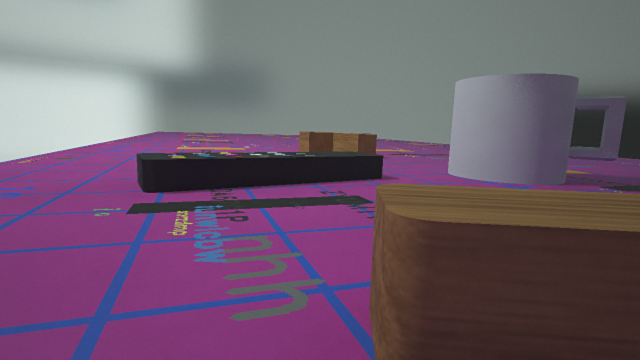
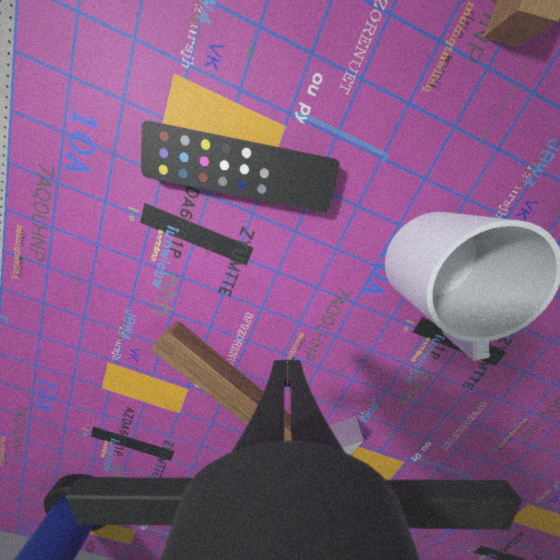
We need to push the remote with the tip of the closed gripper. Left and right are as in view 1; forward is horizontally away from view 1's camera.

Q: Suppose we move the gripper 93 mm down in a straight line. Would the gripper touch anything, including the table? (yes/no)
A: no
